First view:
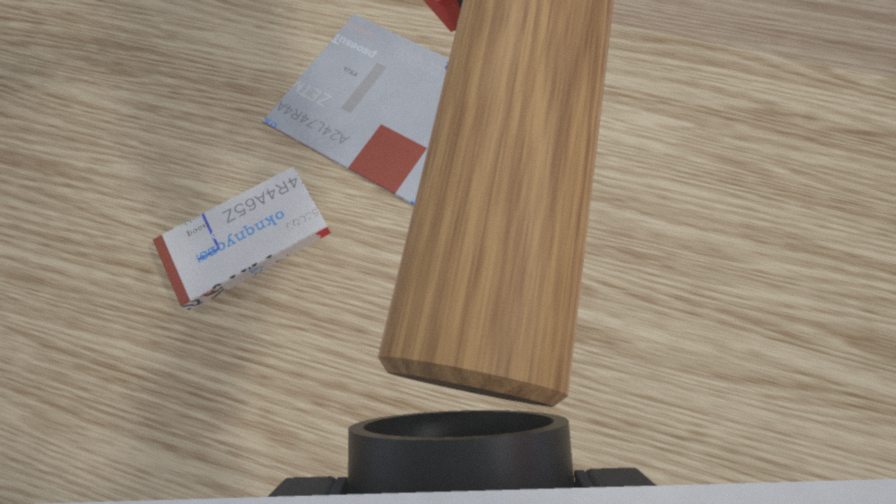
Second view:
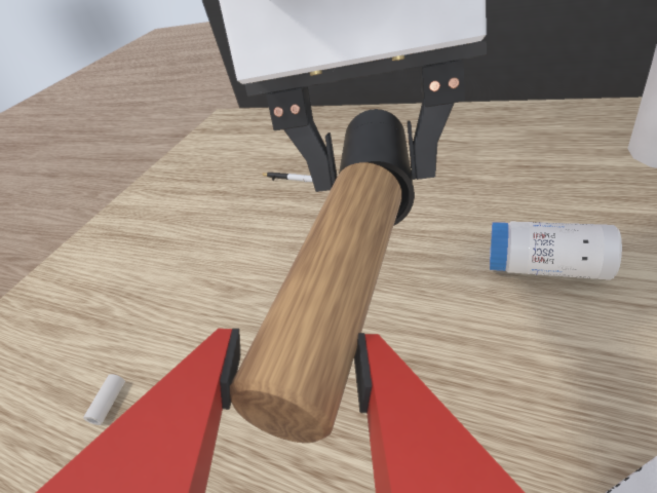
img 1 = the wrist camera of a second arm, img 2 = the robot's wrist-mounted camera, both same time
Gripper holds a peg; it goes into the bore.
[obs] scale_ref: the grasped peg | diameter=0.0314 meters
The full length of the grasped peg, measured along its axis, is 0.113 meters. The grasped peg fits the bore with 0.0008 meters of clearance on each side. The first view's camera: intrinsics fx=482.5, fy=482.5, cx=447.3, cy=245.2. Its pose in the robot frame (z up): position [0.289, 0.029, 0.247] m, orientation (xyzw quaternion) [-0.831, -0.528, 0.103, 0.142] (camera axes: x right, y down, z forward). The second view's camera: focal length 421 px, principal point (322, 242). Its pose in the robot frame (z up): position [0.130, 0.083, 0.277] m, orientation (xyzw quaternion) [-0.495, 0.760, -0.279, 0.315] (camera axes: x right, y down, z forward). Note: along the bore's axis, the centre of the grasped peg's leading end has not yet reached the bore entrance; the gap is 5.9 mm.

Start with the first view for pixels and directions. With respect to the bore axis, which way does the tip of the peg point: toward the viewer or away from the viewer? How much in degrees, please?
6° toward
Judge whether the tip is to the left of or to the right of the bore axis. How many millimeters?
2.0 mm right
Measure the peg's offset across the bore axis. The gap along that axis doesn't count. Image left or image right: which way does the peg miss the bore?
Image right
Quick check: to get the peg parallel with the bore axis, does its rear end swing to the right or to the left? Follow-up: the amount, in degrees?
13° left
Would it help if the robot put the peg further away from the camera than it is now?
Yes
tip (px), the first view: (468, 389)
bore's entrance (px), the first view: (458, 421)
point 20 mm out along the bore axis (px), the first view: (453, 308)
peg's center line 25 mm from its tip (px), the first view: (494, 247)
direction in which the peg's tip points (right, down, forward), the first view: [-0.20, 0.93, -0.31]
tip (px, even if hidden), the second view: (368, 190)
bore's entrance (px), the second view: (374, 197)
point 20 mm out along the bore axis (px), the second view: (374, 219)
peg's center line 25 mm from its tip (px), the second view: (355, 223)
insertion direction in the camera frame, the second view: [0.10, -0.57, 0.81]
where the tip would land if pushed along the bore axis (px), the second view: (368, 184)
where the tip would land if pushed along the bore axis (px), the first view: (470, 427)
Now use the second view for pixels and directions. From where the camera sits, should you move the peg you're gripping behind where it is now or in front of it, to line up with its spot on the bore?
Behind
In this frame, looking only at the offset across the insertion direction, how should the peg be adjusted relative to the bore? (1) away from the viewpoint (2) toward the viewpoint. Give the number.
1
